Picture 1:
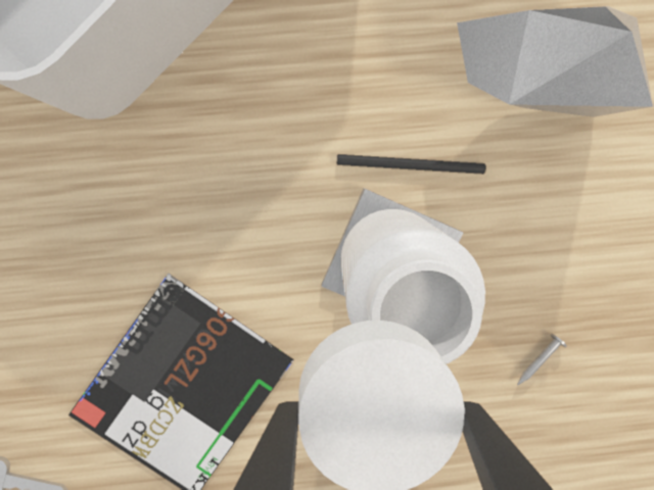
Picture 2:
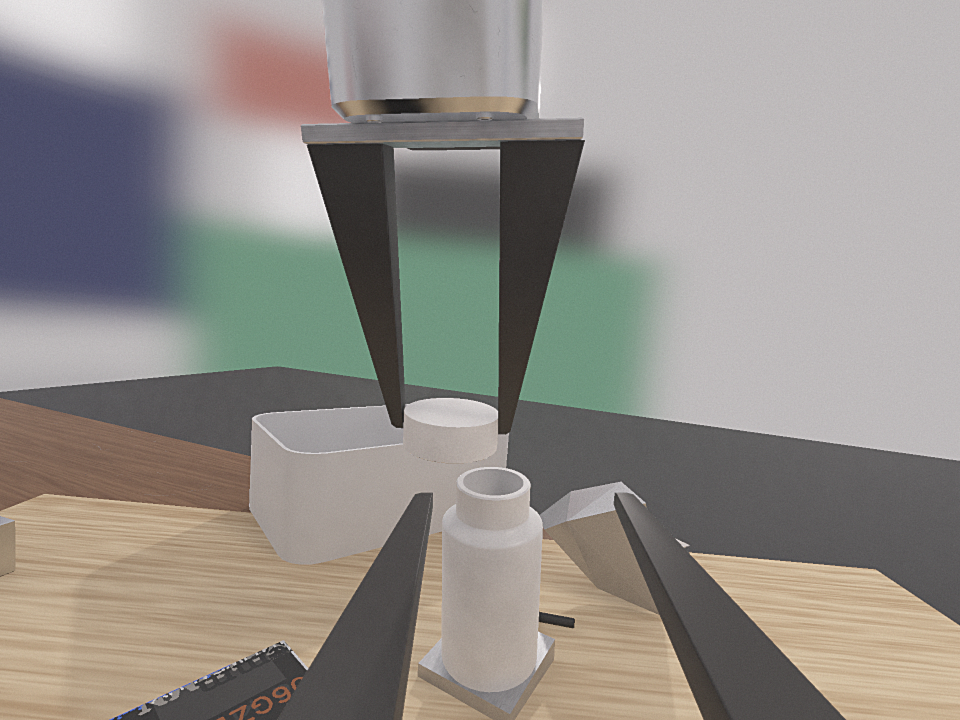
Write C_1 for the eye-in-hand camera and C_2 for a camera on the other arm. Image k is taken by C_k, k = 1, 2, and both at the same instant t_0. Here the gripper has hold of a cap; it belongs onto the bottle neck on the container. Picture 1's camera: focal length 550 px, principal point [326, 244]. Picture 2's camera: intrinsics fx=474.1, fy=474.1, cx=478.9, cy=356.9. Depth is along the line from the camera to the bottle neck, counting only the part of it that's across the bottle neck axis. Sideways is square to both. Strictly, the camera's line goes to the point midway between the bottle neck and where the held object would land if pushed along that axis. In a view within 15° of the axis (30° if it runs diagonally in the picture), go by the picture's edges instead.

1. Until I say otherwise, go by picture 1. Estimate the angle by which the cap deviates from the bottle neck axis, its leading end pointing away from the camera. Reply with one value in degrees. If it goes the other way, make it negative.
-1
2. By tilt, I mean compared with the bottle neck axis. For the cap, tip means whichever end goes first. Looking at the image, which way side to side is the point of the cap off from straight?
Left
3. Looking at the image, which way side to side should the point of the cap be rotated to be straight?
Right
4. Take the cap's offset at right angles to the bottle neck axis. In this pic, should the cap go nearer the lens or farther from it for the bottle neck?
Nearer
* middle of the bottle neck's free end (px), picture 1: [426, 315]
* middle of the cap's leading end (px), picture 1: [373, 392]
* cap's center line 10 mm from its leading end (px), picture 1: [379, 409]
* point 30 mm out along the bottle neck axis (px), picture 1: [447, 350]
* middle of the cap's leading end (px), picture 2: [450, 444]
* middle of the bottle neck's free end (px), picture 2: [493, 481]
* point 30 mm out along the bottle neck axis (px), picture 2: [494, 418]
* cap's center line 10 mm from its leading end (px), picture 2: [451, 422]
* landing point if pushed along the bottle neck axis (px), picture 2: [449, 492]
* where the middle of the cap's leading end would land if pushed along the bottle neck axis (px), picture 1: [367, 361]
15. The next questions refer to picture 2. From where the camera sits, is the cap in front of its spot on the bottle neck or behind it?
in front
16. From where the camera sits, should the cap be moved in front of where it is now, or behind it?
behind
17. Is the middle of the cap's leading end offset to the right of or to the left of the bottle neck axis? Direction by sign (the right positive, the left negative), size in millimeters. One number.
-19.3
